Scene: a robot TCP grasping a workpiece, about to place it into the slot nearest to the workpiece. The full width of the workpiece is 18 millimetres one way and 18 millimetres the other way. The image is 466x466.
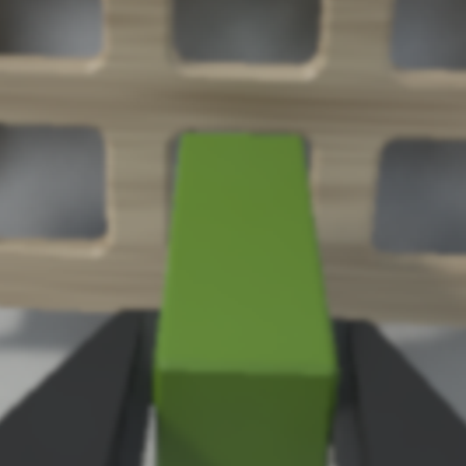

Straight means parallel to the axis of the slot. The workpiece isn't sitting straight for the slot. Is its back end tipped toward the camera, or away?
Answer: Toward

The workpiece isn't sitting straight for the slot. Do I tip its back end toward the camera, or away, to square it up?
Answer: Away

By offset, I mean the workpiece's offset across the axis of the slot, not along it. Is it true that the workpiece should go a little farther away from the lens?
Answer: Yes

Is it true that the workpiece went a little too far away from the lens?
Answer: No
